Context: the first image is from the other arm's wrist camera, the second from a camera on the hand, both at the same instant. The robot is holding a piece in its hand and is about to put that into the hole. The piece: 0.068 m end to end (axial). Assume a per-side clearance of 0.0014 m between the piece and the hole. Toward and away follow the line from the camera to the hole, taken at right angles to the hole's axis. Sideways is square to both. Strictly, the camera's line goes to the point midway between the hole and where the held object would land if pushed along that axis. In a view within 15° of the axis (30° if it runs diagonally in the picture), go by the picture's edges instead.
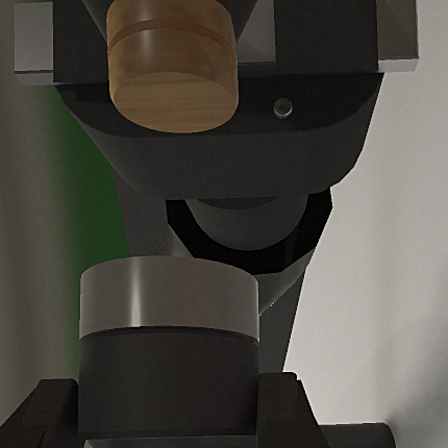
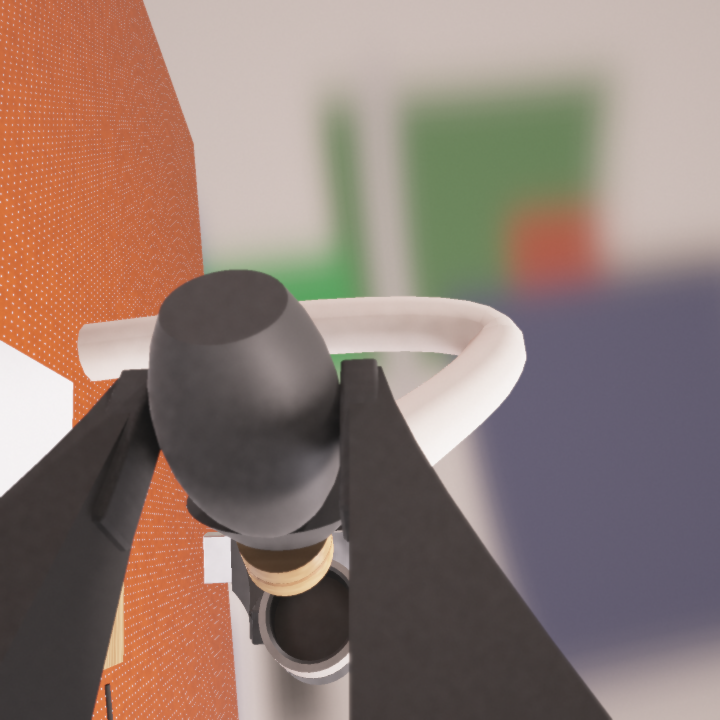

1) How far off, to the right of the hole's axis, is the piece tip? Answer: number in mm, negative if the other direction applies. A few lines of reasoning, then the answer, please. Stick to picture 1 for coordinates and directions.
Leading end at (176, 105), hole at (172, 285)
Gap along the axis ≈ 26.8 mm
Pushed straight in, it lands at (176, 274)
Its miss has a component of 4.0 px right
Scale that way ≈ 6.65 px/mm
Offset = 4.0 / 6.65 = 0.6 mm
=> 0.6
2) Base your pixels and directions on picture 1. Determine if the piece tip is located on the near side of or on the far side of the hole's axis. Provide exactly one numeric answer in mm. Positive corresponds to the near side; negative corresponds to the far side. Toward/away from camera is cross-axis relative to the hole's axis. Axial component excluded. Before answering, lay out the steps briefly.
Picture 1: leading end at (176, 105), hole at (172, 285)
Picture 2: leading end at (290, 552), hole at (311, 610)
Let g be the gap along the axis, d the offset away from picture 1's camera, and s the offset to the right in picture 1
s ≈ 0.6 mm
In picture 1 it looks 27.4 mm out along the axis: 0.96 g - 0.29 d = 27.4
In picture 2 it looks 12.5 mm out along the axis: 0.25 g - 0.93 d + 0.26 s = 12.5
Solving: g = 26.7 mm, d = -6.1 mm
=> 6.1
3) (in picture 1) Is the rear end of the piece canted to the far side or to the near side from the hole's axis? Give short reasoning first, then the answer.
Leading end at (176, 105)
10 mm back along its center line: (173, 40)
If it were straight, that would be at (175, 46)
The difference has a component of 6.5 px to the near side
At about 4.83 px/mm, that's 6.5 / 4.83 = 1.3 mm
Its rear end leans asin(1.3 / 10) = 7° that way, so its leading end points to the far side
=> Near side
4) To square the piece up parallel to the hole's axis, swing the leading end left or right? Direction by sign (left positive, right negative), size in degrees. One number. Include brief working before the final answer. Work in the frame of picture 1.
Leading end at (176, 105)
10 mm back along its center line: (173, 40)
If it were straight, that would be at (175, 46)
The difference has a component of 2.7 px left
At about 6.62 px/mm, that's 2.7 / 6.62 = 0.4 mm
Its rear end leans asin(0.4 / 10) = 2° that way, so its leading end points right
=> 2
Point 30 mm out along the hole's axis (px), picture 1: (172, 110)
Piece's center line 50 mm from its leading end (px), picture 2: (249, 399)
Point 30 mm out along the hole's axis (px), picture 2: (295, 575)
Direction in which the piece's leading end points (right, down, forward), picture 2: [0.03, 0.74, 0.68]
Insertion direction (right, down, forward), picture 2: [0.04, 0.64, 0.77]
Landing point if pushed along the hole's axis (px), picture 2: (305, 586)
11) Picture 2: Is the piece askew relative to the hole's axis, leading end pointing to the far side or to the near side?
Near side
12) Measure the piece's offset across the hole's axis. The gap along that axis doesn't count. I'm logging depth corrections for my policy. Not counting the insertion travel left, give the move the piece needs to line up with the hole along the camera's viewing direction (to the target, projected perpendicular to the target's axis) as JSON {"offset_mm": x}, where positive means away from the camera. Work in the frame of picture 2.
{"offset_mm": -6.0}
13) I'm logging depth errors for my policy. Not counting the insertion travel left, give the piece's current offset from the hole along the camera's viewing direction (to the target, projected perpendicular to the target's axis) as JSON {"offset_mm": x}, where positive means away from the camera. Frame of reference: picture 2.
{"offset_mm": 6.0}
